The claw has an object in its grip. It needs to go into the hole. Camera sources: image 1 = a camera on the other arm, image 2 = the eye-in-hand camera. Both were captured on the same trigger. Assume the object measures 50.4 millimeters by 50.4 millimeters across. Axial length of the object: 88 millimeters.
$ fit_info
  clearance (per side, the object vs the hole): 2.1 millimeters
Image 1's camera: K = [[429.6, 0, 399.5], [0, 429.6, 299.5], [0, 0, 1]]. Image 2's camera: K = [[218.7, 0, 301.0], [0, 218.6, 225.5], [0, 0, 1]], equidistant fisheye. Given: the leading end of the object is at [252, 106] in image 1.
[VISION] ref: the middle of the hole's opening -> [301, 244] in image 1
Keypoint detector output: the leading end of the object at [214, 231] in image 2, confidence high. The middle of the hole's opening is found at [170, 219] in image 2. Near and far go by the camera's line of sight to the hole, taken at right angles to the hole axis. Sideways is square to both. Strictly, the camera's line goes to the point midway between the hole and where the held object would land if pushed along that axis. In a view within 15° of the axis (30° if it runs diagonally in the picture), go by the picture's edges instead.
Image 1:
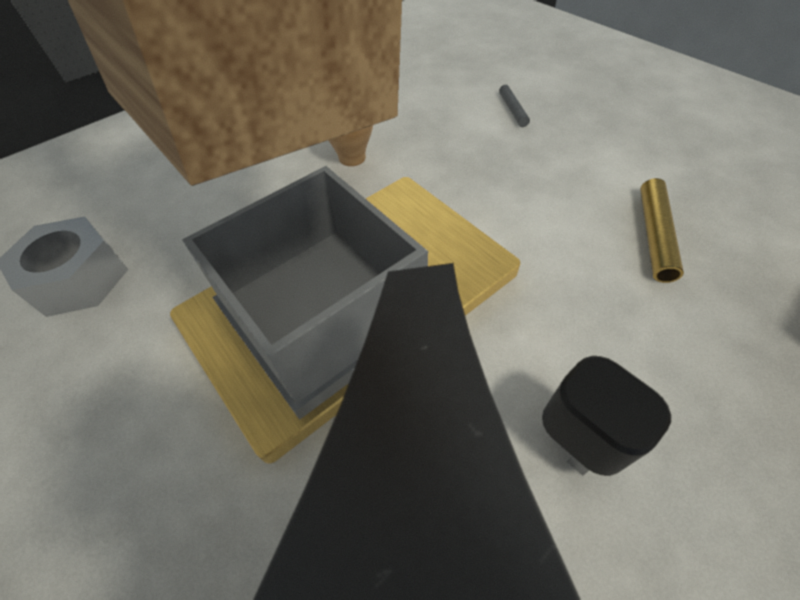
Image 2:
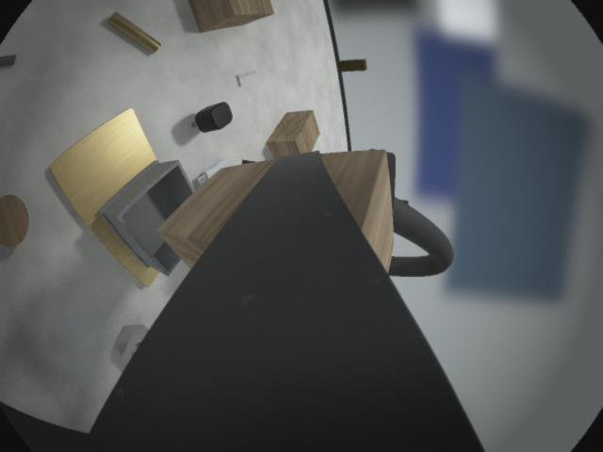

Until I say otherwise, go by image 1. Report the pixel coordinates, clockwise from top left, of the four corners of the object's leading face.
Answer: [112, 94], [289, 55], [394, 118], [193, 185]
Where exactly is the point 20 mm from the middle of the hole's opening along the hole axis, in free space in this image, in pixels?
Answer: [287, 198]
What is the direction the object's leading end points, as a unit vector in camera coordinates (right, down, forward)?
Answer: [-0.04, 0.67, 0.74]
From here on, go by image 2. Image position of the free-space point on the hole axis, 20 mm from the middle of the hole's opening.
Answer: [186, 222]
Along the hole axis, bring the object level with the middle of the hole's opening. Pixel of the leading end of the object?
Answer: [169, 221]
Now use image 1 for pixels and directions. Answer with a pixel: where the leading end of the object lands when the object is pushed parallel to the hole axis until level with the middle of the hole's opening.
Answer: [297, 243]
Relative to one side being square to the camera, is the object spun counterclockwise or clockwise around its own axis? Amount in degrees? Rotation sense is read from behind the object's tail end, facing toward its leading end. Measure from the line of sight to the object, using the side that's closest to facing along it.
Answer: Counterclockwise, 21.9 degrees
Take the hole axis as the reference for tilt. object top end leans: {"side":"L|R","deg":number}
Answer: {"side":"R","deg":6.4}
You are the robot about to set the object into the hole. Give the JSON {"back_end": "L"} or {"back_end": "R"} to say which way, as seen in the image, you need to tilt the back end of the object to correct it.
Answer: {"back_end": "L"}
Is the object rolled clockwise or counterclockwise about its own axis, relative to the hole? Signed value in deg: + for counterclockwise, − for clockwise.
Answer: 0.0
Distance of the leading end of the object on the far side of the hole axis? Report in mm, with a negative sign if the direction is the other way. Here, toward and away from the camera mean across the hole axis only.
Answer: 1.2
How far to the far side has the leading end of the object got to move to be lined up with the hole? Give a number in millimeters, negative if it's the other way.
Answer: -1.2
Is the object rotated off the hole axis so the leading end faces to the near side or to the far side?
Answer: Near side
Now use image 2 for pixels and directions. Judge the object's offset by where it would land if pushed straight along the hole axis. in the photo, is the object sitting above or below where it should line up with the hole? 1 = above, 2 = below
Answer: 2
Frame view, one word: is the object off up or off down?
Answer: down
